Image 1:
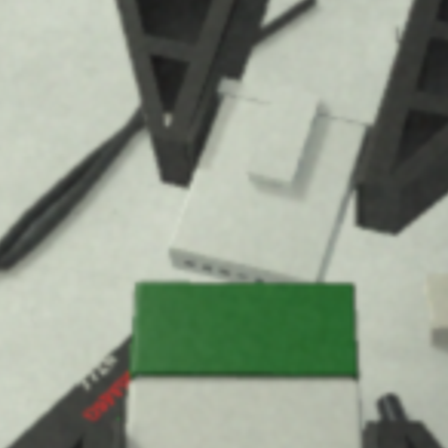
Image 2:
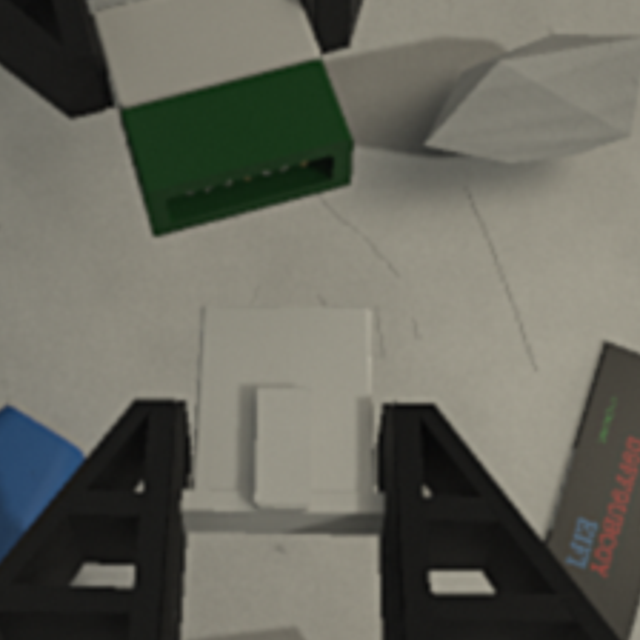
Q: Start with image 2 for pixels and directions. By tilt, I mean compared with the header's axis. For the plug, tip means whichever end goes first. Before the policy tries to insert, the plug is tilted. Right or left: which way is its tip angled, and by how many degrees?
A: Right, 16 degrees
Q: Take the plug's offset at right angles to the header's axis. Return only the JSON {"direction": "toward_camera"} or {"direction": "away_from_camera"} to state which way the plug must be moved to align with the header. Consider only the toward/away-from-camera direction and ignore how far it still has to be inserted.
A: {"direction": "toward_camera"}
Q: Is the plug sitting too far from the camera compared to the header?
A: Yes
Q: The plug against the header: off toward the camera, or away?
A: away
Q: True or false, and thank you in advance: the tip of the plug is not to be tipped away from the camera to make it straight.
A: True
